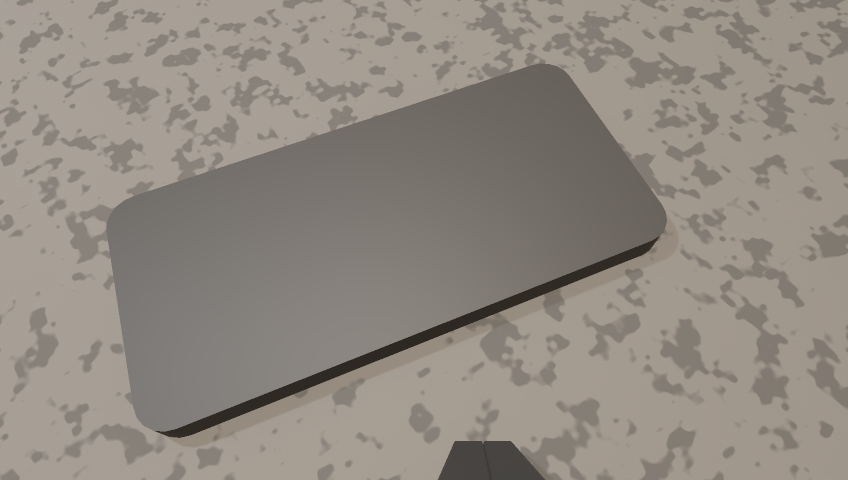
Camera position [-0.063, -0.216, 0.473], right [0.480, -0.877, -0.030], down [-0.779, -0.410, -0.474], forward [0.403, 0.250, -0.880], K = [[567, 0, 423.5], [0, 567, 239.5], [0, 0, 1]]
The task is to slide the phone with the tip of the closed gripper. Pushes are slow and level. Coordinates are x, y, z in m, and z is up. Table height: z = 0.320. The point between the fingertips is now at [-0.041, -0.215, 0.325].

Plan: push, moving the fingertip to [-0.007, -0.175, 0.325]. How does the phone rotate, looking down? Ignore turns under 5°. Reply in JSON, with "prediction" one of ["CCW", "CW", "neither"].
{"prediction": "neither"}

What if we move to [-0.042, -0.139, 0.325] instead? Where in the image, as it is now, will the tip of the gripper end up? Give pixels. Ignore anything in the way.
[233, 317]

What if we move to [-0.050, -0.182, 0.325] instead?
[349, 421]
